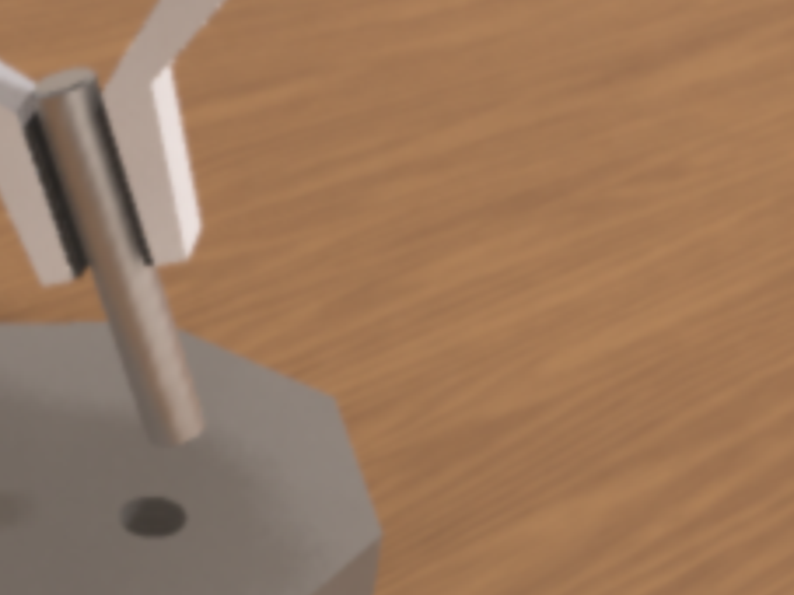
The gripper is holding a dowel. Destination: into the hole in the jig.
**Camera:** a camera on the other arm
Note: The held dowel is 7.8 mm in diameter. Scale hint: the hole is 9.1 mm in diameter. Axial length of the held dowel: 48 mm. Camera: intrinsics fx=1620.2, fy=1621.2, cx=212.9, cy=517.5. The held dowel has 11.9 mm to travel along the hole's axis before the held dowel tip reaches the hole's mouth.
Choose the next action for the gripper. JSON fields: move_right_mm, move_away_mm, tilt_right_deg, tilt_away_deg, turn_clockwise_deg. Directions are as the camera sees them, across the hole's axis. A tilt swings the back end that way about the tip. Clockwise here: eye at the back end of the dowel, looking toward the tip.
{"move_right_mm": -2.7, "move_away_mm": -2.4, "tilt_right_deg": 18, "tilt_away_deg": -4, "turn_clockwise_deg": 0}
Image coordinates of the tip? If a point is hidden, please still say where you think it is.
(176, 433)
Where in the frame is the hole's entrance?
(152, 516)
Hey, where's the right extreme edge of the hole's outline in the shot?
(186, 518)
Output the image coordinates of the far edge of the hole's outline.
(153, 496)
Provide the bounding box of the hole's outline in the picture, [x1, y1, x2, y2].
[118, 496, 186, 537]
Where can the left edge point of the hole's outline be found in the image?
(118, 515)
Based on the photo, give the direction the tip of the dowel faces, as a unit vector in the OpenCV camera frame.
[0.26, 0.81, 0.52]
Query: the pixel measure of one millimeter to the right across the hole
7.5
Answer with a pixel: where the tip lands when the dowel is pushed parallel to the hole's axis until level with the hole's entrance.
(173, 506)
